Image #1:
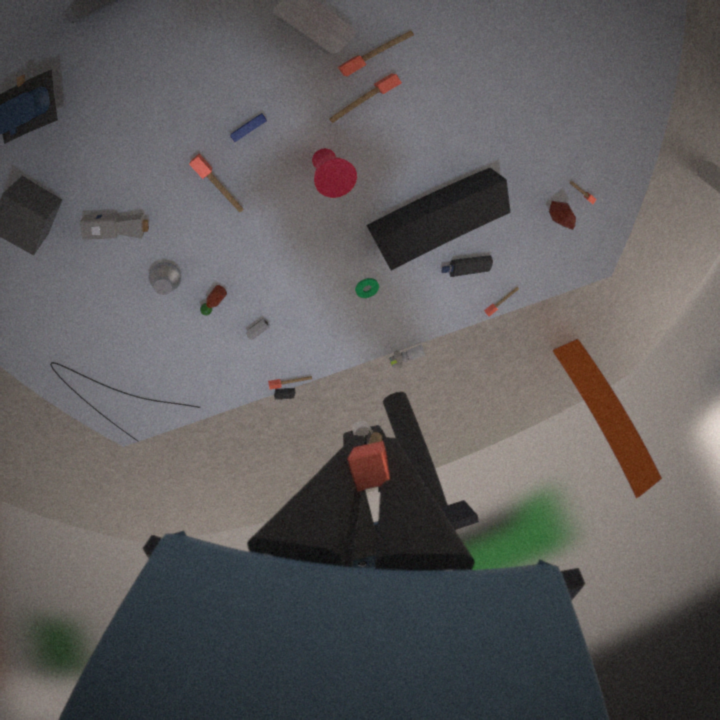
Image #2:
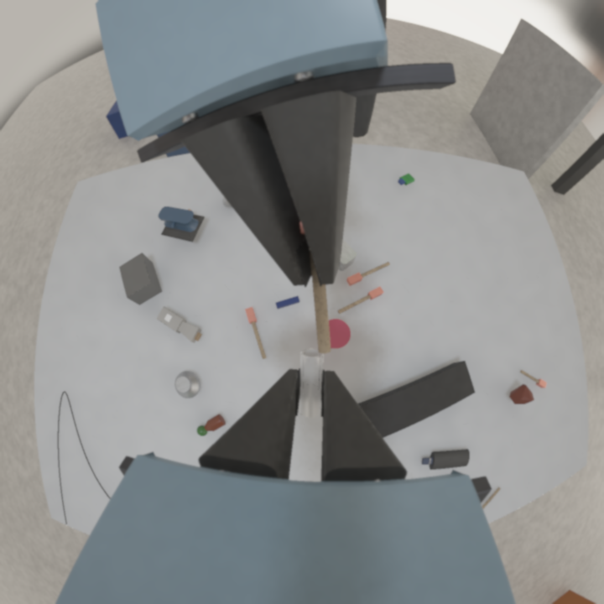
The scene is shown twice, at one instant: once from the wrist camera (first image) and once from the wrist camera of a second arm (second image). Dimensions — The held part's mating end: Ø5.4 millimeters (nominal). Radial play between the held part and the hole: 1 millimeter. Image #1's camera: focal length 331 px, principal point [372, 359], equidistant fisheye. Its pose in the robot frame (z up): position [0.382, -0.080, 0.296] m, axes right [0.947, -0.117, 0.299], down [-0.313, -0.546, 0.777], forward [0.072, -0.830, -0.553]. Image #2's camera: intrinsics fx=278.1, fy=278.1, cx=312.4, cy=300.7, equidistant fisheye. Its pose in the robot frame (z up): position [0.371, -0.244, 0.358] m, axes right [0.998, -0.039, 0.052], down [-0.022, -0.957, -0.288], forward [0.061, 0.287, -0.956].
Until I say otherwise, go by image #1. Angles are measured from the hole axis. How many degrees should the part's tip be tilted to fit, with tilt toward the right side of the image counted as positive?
-7°
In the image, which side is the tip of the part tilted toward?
Right
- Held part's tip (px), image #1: [376, 437]
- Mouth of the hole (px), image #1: [364, 436]
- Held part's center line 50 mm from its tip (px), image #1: [372, 458]
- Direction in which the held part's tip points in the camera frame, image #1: [0.04, 0.10, 0.99]
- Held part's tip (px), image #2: [324, 351]
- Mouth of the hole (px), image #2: [312, 352]
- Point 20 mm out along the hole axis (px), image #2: [313, 308]
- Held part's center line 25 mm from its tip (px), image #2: [319, 293]
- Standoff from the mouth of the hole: 1.8 mm
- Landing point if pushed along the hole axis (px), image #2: [324, 354]
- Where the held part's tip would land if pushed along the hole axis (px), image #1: [375, 437]
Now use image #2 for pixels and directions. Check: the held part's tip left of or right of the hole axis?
Right
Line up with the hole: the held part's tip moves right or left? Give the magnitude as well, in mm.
Left, 5.4 mm
